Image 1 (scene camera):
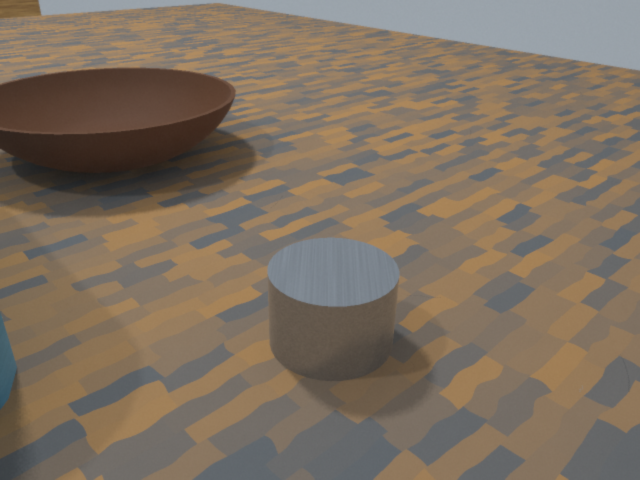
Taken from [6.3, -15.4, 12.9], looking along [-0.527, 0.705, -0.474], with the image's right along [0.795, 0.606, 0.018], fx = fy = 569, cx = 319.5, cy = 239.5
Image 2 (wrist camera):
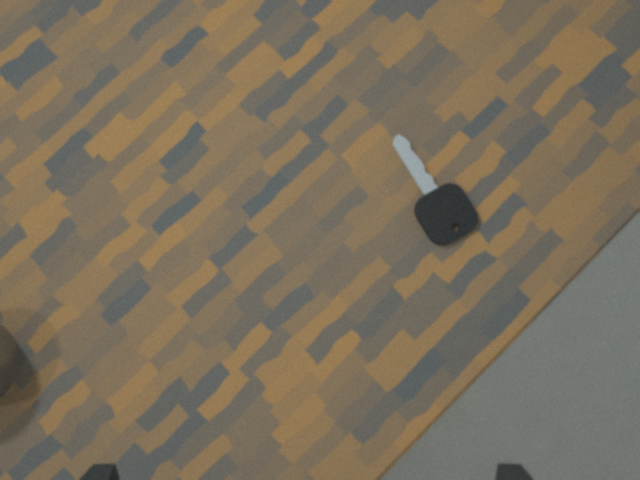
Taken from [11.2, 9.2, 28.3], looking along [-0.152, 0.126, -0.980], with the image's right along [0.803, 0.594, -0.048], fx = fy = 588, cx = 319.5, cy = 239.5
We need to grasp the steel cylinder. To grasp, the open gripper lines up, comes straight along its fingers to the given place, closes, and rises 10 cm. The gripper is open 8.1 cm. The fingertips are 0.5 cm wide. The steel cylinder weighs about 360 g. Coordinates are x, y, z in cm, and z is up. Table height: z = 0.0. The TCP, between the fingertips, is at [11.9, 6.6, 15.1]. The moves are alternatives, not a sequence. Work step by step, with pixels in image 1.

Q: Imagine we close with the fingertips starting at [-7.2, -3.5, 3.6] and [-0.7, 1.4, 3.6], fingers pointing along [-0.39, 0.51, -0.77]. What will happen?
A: Open fingertips: [215, 233] and [446, 237]
Their height above the table: 3.6 cm
Way in: clear.
Between the pads: nothing. They close 0.6 cm short of it.
Answer: The fingers miss it, and close on air.

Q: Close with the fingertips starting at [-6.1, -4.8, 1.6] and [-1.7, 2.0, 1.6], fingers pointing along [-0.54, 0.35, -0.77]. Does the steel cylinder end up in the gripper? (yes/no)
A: Open fingertips: [214, 306] and [424, 268]
Their height above the table: 1.6 cm
Way in: clear.
The fingers overlap it by 2.0 cm from their tips.
Width at the pads: 4.3 cm
Once gripped, the pads press on it head-on.
Weight: about 360 g
Center of mass: [332, 304]
The pads can hold that.
Answer: yes

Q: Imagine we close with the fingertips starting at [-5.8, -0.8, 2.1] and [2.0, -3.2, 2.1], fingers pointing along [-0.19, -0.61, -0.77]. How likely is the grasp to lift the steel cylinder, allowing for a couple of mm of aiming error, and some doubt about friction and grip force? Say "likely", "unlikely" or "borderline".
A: Open fingertips: [296, 254] and [455, 372]
Their height above the table: 2.1 cm
Way in: clear.
The fingers overlap it by 1.4 cm from their tips.
Width at the pads: 4.3 cm
Once gripped, the pads press on it about 5° from head-on.
Weight: about 360 g
Center of mass: [332, 304]
The pads can hold that.
Answer: likely

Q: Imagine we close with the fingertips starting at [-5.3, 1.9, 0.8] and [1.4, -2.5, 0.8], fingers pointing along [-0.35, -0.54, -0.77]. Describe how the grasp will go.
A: Open fingertips: [345, 259] and [443, 386]
Their height above the table: 0.8 cm
Way in: clear.
The fingers overlap it by 0.5 cm from their tips.
They meet a corner or a slope.
That's too steep for friction to hold.
Answer: It slips out as the fingers close.
